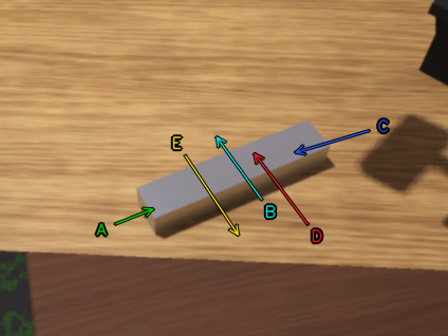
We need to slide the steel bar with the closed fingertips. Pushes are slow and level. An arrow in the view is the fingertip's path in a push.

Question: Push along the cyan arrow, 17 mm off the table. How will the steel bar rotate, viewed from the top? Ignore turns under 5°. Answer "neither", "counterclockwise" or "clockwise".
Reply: counterclockwise
